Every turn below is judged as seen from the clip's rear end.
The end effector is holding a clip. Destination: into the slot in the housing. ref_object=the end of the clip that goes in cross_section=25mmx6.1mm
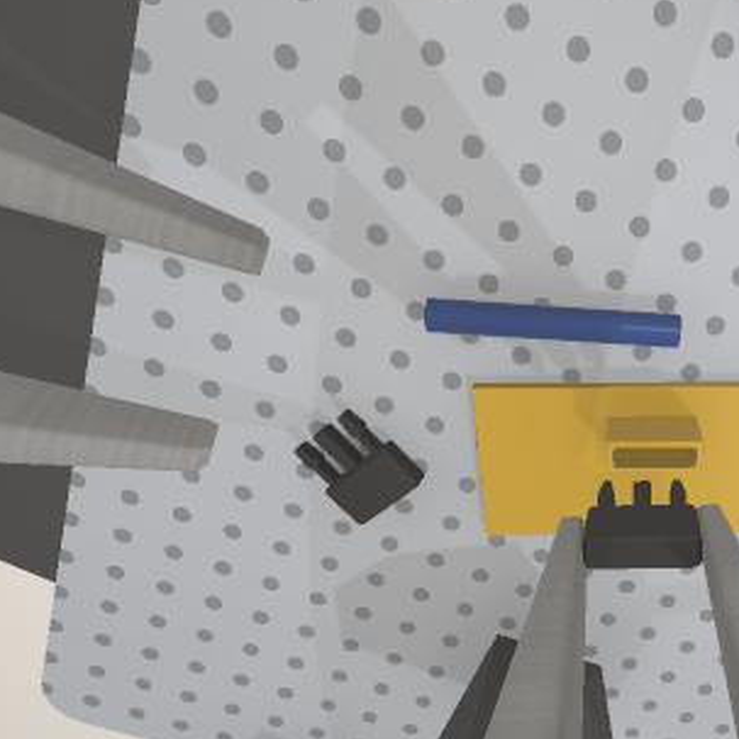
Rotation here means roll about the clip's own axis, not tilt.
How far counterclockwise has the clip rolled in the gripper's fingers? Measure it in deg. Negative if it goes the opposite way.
-3
